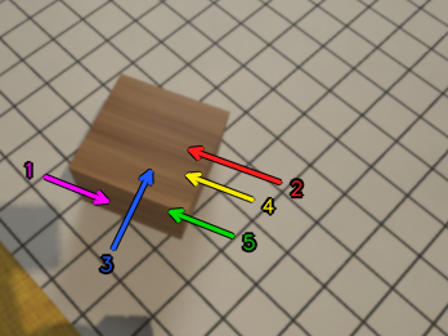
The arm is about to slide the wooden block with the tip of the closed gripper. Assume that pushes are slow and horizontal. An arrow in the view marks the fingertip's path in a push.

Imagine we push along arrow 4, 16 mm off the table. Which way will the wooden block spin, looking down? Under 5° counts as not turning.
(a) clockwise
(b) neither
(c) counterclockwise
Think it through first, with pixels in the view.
The push goes from (252, 199) to (188, 175).
In the view, it goes mostly left.
The center of mass is at (152, 159).
The push's line passes through the center of mass.
Pushing left, through the center of mass, slides it with almost no turn.
Answer: b
